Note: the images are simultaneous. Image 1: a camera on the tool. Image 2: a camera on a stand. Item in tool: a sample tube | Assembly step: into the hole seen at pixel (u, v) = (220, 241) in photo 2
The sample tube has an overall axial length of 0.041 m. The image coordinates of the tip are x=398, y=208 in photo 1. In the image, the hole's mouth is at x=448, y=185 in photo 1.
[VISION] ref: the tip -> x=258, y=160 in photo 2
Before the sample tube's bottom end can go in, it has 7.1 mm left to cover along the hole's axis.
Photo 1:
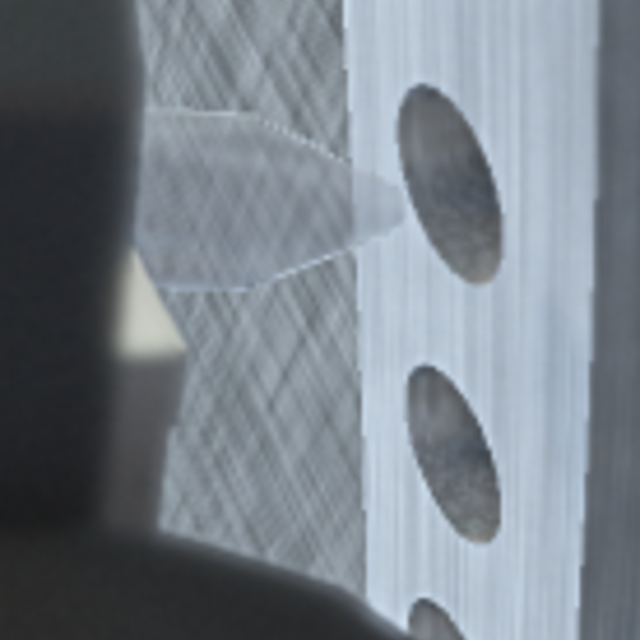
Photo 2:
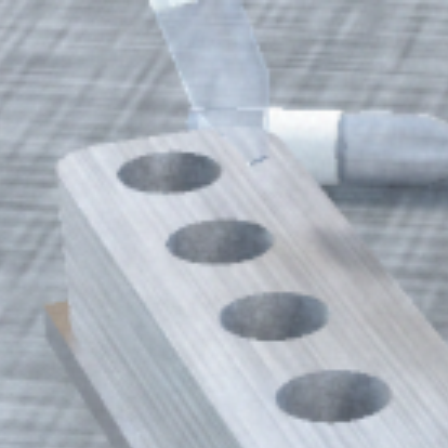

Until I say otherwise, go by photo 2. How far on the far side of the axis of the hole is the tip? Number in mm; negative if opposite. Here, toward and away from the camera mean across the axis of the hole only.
6.6
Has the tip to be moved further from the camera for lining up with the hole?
no
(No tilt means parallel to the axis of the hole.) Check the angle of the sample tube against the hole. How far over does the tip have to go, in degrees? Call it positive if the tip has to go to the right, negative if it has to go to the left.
-18°
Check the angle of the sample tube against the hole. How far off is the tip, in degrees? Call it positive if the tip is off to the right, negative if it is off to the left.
+18°
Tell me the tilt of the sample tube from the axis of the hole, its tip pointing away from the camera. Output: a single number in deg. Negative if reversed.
-11
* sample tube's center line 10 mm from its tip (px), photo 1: x=225, y=201
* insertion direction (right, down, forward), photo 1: [0.94, -0.28, 0.20]
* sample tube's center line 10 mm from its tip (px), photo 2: x=226, y=80
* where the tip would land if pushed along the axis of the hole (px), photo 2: x=261, y=216
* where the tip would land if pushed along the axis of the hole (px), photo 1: x=506, y=169
